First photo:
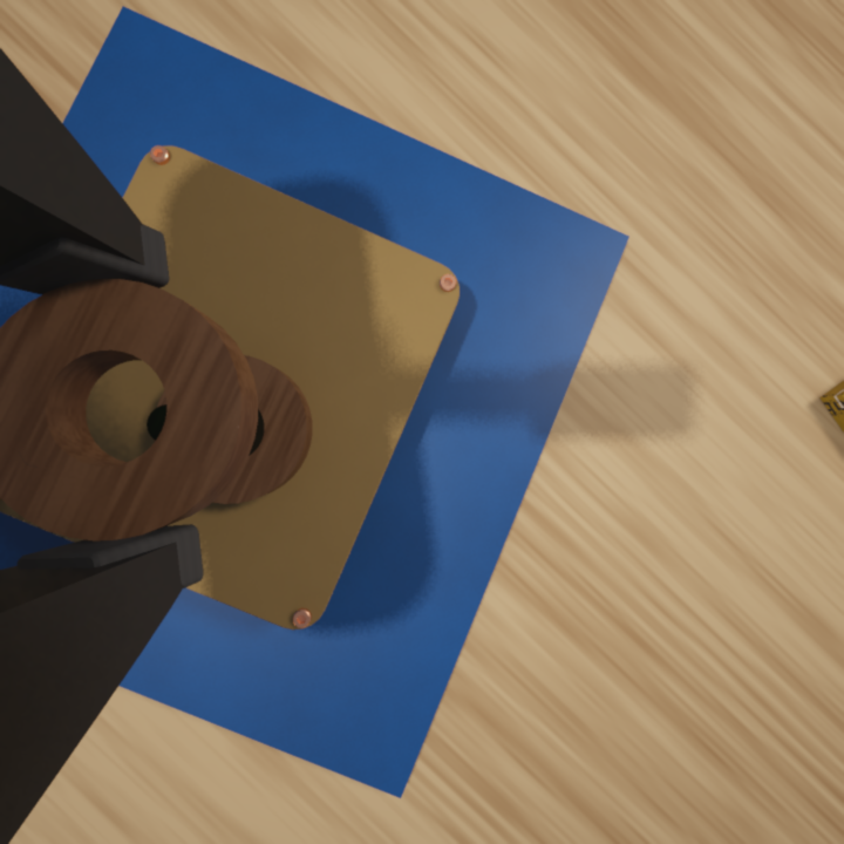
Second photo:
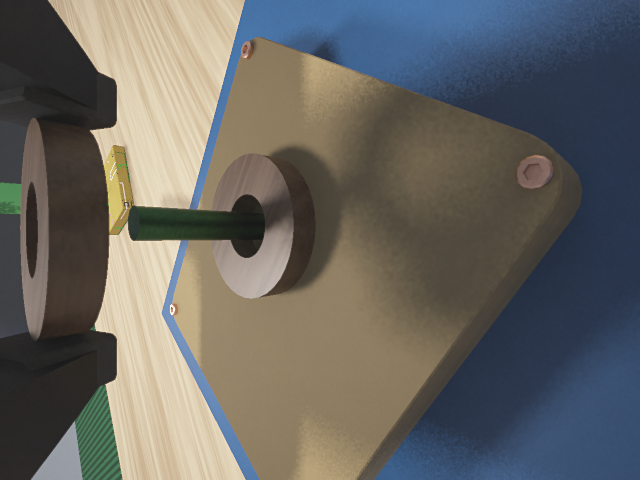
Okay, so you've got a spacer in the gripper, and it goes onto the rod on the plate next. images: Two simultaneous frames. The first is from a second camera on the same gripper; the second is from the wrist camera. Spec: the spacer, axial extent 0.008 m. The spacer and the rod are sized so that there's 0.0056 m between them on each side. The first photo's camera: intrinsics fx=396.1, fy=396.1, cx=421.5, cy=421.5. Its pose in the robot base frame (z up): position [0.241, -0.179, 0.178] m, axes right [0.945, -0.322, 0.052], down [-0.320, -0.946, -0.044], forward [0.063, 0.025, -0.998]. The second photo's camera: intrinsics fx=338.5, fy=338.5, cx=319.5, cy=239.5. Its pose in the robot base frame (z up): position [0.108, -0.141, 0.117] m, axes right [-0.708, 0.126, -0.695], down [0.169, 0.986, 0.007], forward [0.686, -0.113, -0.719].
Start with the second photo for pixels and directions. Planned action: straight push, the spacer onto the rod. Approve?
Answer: Yes. It's lined up and straight, so push it straight on.
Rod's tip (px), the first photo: (167, 424)
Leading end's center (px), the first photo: (139, 411)
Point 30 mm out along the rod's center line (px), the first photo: (40, 415)
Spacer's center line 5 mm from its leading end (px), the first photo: (121, 409)
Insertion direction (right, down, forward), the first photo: [-0.05, 0.04, 1.00]
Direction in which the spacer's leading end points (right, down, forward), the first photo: [-0.05, 0.04, 1.00]
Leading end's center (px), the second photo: (81, 230)
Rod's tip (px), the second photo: (133, 223)
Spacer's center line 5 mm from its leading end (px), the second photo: (52, 230)
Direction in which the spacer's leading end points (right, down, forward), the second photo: [0.70, -0.01, 0.72]
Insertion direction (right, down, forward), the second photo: [0.70, -0.01, 0.72]
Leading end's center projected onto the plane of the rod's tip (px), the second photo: (132, 231)
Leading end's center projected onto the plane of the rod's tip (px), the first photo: (171, 414)
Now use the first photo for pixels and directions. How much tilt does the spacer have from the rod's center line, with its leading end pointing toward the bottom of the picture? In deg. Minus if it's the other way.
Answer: 0
